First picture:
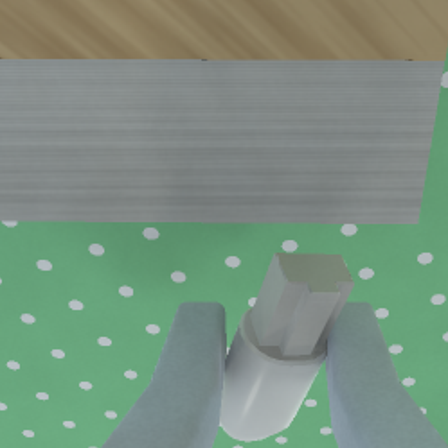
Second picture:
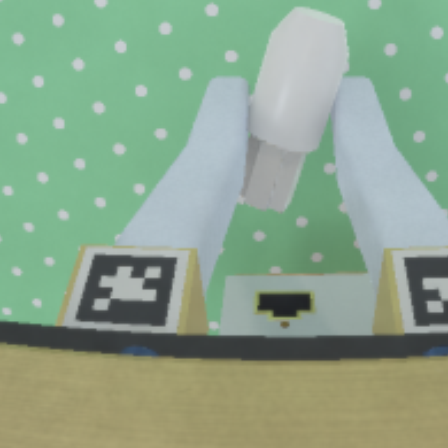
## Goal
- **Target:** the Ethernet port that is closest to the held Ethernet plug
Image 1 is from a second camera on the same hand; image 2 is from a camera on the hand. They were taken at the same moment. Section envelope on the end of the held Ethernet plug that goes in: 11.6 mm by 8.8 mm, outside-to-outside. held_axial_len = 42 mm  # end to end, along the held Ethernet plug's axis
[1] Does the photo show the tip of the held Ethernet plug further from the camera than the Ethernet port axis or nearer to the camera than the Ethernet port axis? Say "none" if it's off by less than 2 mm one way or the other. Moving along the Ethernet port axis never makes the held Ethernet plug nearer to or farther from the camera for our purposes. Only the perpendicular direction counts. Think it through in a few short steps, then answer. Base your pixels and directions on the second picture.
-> The second picture: tip at [262, 198], Ethernet port at [284, 302]
The first picture: tip at [315, 267], Ethernet port at [286, 123]
Let g be the gap along the axis, d the offset away from the second picture's camera, and s the offset to the right in the second picture
s ≈ -4.6 mm
In the second picture it looks 22.6 mm out along the axis: 0.8 g + 0.6 d + 0.01 s = 22.6
In the first picture it looks 21.5 mm out along the axis: 0.86 g - 0.52 d - 0.01 s = 21.5
Solving: g = 26.4 mm, d = 2.5 mm
=> further
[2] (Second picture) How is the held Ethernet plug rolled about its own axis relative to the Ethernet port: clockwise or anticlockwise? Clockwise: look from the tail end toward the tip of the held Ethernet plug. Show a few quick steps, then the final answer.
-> Across its tip, its midline runs from [237, 188] to [286, 208]
Matched to the Ethernet port, that would run from [236, 191] to [287, 204]
So it's rolled about 17° clockwise
=> clockwise
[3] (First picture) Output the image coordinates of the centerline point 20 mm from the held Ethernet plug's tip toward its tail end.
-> [278, 350]
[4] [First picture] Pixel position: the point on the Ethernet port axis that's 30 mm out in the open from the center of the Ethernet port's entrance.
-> [285, 294]
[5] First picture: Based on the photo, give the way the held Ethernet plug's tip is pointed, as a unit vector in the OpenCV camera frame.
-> [0.28, -0.66, -0.70]
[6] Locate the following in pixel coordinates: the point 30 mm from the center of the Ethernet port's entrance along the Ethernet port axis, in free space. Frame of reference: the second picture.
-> [283, 188]
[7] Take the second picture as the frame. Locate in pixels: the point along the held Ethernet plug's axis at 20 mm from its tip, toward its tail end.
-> [288, 114]
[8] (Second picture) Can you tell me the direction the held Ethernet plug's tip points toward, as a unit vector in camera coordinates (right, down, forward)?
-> [-0.28, 0.91, 0.31]
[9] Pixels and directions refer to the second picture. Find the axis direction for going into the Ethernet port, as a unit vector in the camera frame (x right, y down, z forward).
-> [0.00, 0.94, 0.33]
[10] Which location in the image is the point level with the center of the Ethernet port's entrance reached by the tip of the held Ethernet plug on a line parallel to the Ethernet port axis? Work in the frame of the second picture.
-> [264, 296]
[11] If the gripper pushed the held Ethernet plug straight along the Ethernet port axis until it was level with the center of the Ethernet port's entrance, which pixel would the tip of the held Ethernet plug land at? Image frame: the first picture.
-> [322, 113]
